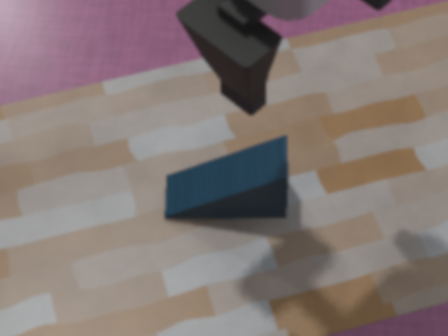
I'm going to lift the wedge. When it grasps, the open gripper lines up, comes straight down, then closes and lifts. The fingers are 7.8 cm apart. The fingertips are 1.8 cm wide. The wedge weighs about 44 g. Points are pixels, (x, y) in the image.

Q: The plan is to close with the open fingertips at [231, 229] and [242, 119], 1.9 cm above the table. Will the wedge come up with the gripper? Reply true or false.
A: true
